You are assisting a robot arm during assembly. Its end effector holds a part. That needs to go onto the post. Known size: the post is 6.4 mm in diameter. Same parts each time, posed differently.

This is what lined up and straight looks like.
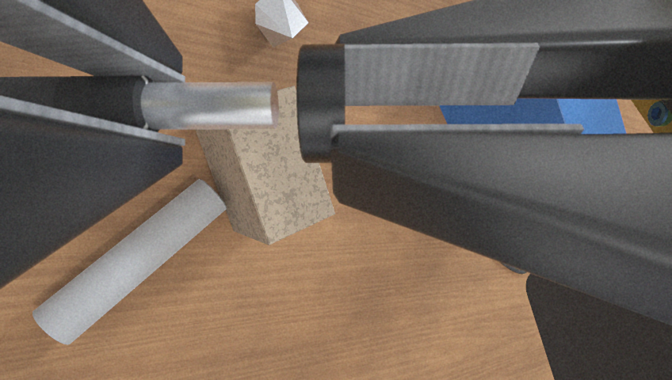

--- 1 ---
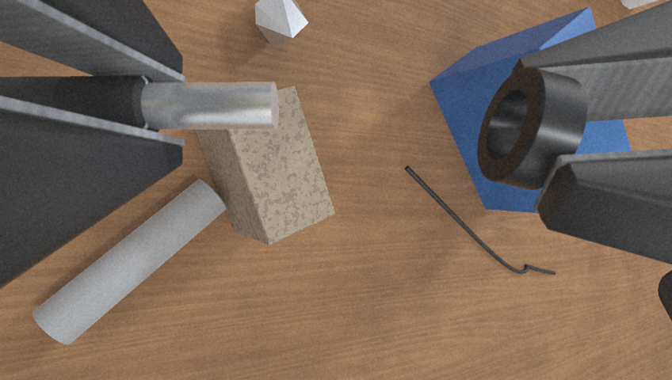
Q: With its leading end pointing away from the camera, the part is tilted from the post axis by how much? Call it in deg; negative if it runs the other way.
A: -4

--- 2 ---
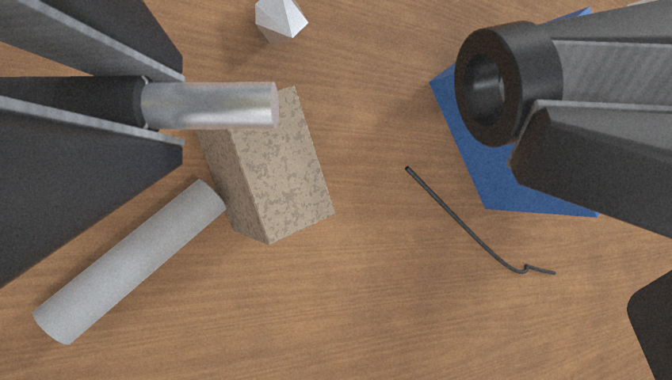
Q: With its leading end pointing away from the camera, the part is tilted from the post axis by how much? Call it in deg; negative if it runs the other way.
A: -13

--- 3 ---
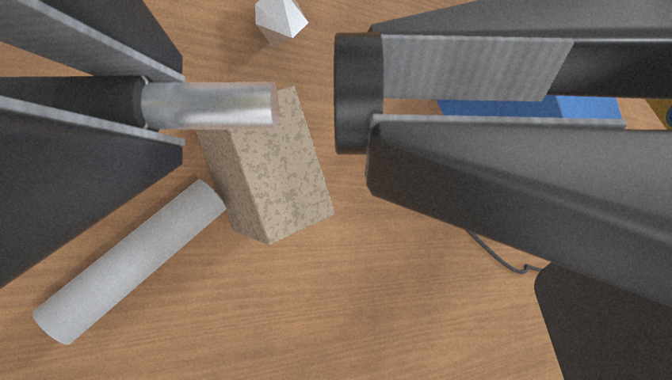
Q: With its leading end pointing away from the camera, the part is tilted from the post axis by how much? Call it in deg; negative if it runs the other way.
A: 0
